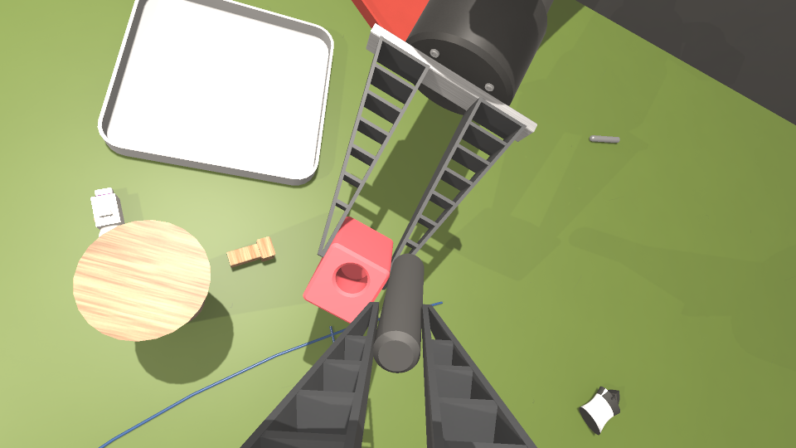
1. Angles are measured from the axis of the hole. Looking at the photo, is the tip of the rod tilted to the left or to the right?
To the right.
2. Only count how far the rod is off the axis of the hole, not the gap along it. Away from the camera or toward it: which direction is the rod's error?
Toward the camera.
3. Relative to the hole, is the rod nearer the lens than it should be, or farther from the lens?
Nearer
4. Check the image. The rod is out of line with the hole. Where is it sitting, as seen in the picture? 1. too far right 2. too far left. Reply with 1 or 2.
1
